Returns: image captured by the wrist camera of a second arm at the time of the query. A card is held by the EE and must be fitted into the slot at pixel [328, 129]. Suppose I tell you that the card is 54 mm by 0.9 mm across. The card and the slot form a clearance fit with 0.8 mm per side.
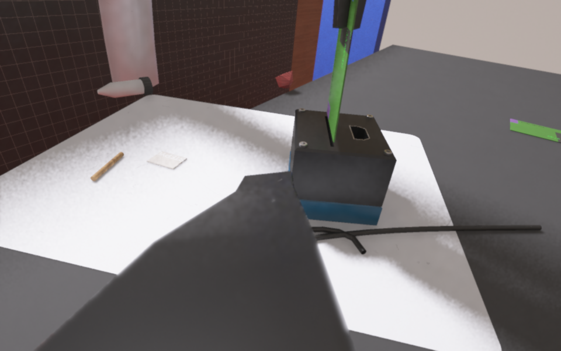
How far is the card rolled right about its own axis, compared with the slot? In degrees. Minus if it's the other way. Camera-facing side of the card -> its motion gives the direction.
0

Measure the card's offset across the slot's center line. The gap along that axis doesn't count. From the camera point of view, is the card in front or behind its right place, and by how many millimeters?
In front, 9.2 mm

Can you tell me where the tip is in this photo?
(330, 125)

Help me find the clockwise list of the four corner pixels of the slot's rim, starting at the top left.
(324, 115), (327, 116), (334, 146), (330, 146)

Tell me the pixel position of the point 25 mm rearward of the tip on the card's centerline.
(335, 91)

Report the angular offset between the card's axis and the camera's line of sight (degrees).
67°

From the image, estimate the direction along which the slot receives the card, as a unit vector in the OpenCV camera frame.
[-0.08, 0.84, 0.54]

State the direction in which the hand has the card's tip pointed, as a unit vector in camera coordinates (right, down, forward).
[-0.06, 0.84, 0.54]

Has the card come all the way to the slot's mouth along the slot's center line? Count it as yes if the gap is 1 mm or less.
no

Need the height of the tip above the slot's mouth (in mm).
7.2 mm

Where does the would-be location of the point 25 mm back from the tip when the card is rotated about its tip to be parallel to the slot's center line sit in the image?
(336, 91)
